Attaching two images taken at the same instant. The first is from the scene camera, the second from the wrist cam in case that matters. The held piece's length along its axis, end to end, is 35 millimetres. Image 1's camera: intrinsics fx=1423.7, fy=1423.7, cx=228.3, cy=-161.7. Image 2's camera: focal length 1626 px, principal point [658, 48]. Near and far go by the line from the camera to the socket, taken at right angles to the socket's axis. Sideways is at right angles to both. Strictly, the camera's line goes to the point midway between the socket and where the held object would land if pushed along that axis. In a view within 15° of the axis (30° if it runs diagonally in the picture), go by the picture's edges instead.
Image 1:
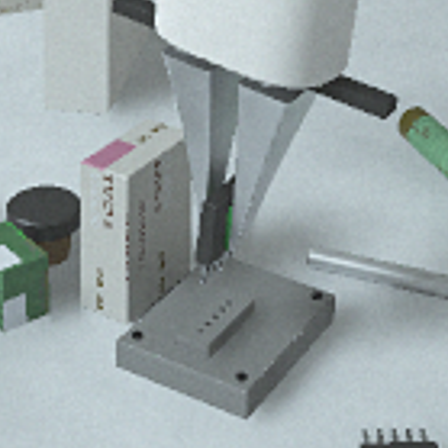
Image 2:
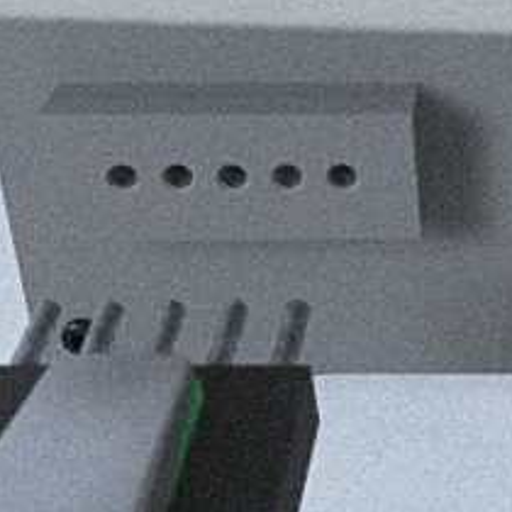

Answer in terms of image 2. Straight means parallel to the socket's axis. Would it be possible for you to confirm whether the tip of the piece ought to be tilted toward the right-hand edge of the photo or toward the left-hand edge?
It ought to be tilted toward the right-hand edge.
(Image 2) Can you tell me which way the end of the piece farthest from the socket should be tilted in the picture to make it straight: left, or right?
Left
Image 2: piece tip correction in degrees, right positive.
3
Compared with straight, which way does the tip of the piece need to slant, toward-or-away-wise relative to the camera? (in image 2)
Away from the camera
